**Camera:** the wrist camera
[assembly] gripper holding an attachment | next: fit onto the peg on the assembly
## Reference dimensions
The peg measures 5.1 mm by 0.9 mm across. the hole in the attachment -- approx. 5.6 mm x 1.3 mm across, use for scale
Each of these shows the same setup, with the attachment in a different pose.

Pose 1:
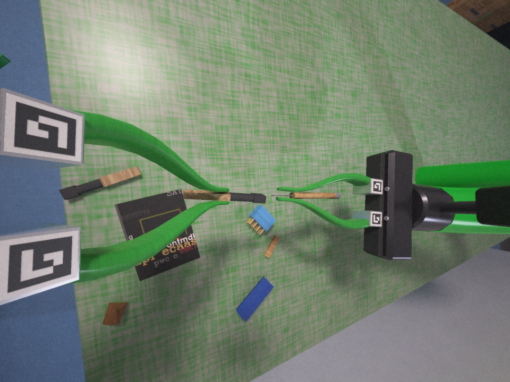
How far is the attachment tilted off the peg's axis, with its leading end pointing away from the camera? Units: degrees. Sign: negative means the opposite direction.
0

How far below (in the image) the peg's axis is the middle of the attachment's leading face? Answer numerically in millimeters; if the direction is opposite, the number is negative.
+3.0
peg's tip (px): (272, 195)

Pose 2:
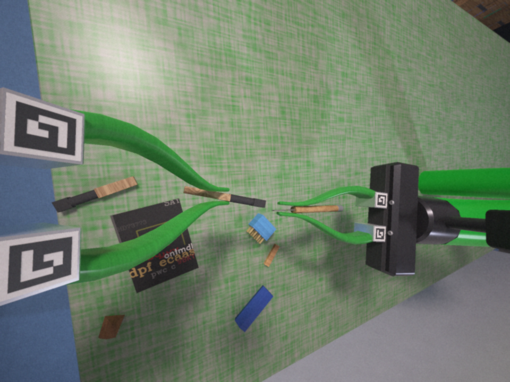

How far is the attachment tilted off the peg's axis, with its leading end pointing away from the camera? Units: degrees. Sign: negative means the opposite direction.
+1

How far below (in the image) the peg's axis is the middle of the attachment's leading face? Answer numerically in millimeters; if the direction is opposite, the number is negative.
-6.7
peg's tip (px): (273, 210)

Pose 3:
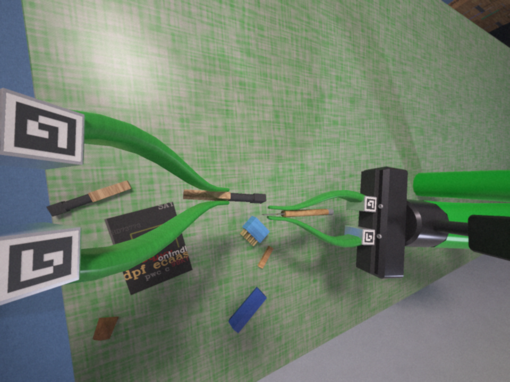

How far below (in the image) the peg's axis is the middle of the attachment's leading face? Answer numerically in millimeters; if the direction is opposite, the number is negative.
-15.7
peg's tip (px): (263, 214)

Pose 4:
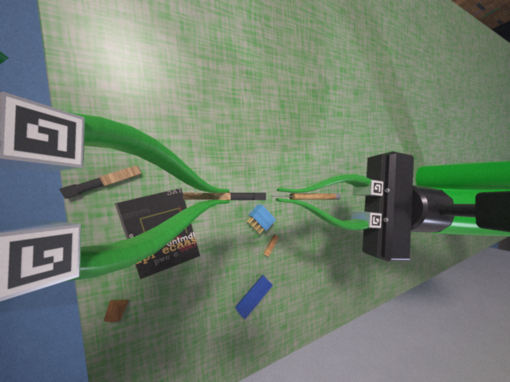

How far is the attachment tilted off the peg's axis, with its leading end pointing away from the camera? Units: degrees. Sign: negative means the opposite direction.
0

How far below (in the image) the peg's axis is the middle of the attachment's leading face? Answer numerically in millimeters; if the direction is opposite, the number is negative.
0.0
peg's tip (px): (272, 196)
